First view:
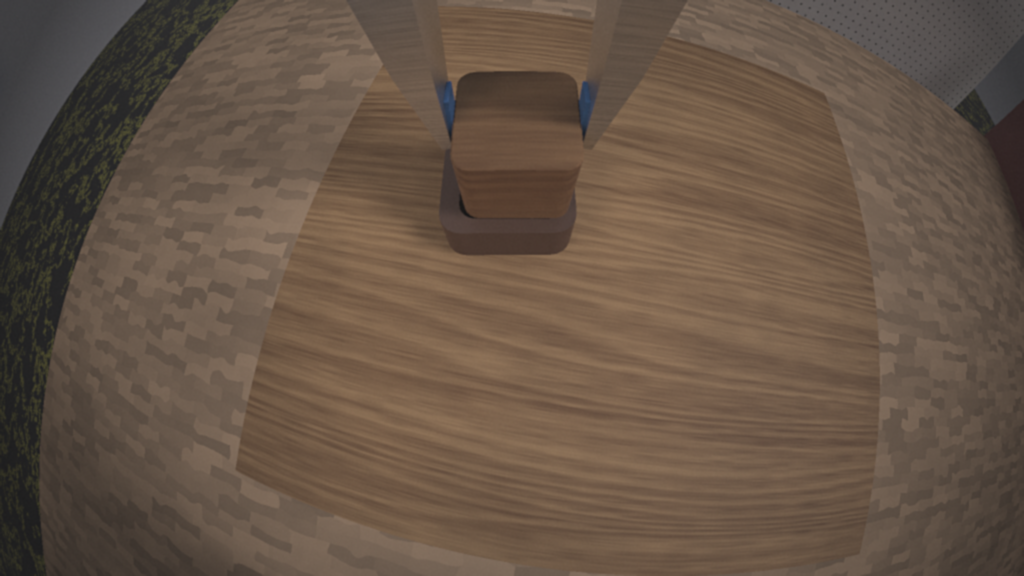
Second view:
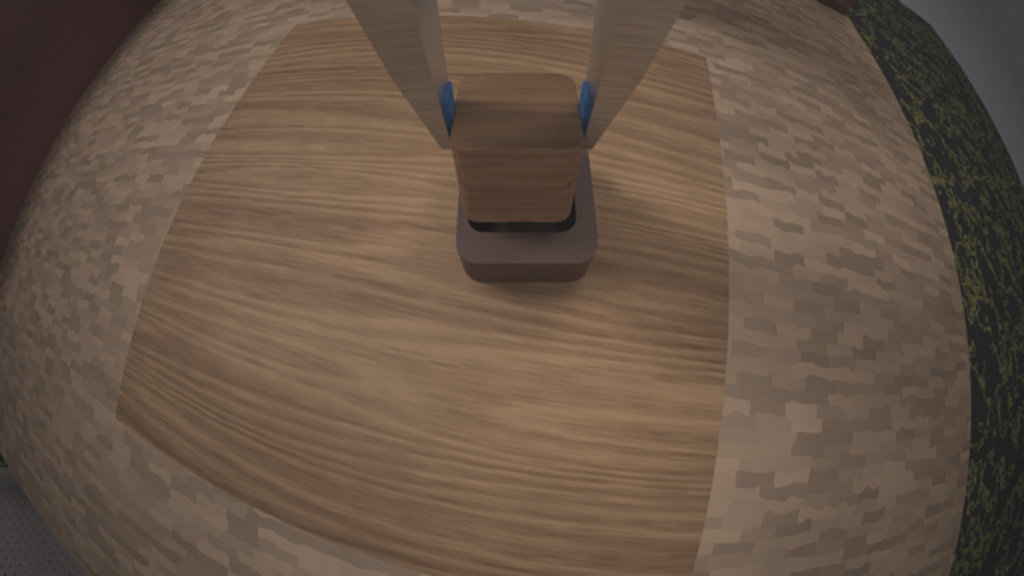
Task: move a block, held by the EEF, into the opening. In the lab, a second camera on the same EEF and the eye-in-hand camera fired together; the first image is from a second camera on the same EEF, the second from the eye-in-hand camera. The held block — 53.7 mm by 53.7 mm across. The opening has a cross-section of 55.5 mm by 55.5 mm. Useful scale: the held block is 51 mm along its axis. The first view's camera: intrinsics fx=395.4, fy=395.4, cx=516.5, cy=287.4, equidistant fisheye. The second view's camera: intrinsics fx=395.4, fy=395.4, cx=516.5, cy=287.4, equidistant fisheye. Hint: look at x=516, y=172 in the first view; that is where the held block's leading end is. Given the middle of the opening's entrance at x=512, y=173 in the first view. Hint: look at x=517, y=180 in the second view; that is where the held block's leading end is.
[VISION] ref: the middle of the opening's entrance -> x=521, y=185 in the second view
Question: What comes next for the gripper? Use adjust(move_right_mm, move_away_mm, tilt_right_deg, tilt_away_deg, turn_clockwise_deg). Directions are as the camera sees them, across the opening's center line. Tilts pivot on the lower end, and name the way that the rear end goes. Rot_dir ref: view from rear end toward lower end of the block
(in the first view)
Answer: adjust(-2.4, 1.3, 0, 6, 0)
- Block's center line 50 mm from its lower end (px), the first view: x=517, y=115
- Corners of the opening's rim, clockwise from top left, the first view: x=464, y=136, x=560, y=135, x=566, y=218, x=458, y=219
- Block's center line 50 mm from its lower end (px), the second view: x=516, y=106
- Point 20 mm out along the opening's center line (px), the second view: x=522, y=163
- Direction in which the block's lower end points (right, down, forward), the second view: [0.00, 0.42, 0.91]
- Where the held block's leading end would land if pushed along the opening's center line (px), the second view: x=517, y=183
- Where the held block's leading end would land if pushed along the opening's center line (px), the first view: x=516, y=175

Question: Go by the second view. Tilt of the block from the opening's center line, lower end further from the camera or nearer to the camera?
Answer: Nearer

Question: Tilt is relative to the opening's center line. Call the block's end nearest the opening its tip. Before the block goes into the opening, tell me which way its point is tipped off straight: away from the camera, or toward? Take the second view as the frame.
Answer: Toward

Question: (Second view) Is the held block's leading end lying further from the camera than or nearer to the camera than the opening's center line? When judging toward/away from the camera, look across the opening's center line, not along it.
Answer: Further

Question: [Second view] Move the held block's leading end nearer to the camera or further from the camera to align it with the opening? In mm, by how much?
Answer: Nearer, 1 mm
